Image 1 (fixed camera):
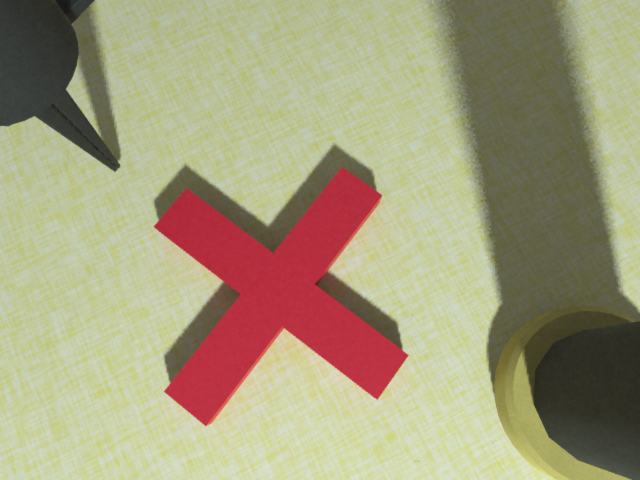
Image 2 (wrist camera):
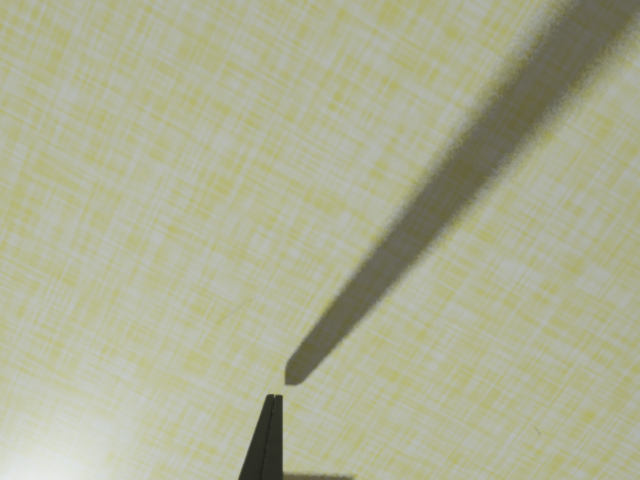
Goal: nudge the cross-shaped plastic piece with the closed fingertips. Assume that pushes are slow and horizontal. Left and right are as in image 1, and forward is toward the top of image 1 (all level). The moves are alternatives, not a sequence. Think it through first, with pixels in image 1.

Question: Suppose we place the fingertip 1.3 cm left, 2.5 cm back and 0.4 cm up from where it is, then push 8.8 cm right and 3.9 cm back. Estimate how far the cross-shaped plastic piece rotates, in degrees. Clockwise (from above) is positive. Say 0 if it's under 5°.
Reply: Center of mass: (278, 291)
Path: (83, 206) to (239, 276)
Looking along the push, its line passes 0.2 cm right of the center of mass.
The fingertip meets that side 77° from head-on, so it slides along it, and the force ends up left of the center of mass.
That turns it clockwise.
Answer: 7

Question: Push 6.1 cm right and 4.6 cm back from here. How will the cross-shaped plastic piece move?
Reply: Center of mass: (278, 291)
Path: (114, 166) to (216, 244)
The line of the push goes through the center of mass.
That leaves almost no lever to turn it.
Answer: It slides along with almost no turn.

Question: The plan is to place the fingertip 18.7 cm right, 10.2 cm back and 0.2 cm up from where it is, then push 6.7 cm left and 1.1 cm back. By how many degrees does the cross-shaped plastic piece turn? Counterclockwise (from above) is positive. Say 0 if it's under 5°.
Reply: Center of mass: (278, 291)
Path: (451, 348) to (324, 370)
Looking along the push, its line passes 4.5 cm left of the center of mass.
Pushing on the left turns it clockwise.
Answer: -23

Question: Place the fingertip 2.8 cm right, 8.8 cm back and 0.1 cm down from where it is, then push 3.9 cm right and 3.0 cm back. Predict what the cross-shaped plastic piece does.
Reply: Center of mass: (278, 291)
Path: (153, 322) to (224, 379)
Looking along the push, its line passes 5.3 cm right of the center of mass.
Pushing on the right turns it counterclockwise.
Answer: It slides, and turns counterclockwise by about 15° (seen from above).

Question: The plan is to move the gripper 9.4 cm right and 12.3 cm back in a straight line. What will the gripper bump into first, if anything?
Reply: Path of the gripper's tip: (114, 166) to (273, 389)
Height above the table: 0.5 cm to 0.5 cm
After 4.3 cm, a finger hits the cross-shaped plastic piece at (155, 225).
Answer: The cross-shaped plastic piece

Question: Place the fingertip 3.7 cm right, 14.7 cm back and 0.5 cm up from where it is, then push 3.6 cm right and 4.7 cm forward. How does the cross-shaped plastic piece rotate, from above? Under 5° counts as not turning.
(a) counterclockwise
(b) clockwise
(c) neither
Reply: Center of mass: (278, 291)
Path: (158, 439) to (233, 343)
Looking along the push, its line passes 0.1 cm left of the center of mass.
That leaves almost no lever to turn it.
Answer: c

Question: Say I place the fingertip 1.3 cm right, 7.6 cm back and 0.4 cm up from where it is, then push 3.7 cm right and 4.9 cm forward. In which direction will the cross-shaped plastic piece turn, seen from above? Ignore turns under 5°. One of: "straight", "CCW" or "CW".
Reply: Center of mass: (278, 291)
Path: (123, 299) to (197, 211)
Looking along the push, its line passes 6.3 cm left of the center of mass.
Pushing on the left turns it clockwise.
Answer: CW
